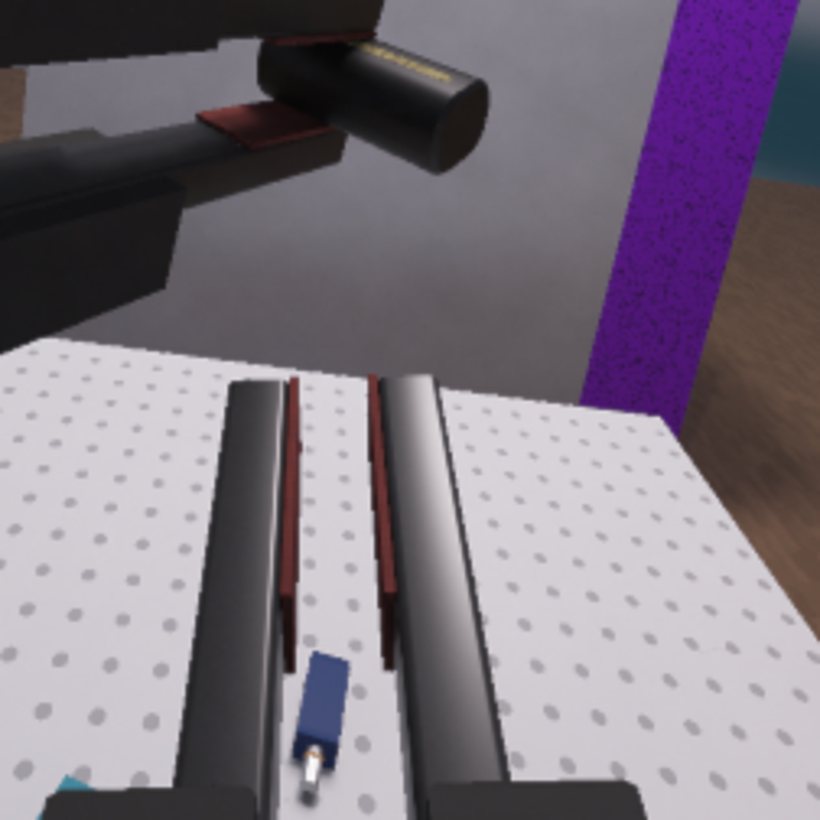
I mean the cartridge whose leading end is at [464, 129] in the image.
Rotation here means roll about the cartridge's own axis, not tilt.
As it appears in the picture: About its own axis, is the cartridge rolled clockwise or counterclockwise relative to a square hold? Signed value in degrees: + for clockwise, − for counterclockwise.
-15
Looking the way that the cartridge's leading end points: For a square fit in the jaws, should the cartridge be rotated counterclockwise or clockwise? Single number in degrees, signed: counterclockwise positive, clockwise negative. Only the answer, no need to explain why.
+15
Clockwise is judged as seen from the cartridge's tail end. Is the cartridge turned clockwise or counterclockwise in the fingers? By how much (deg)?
15° clockwise
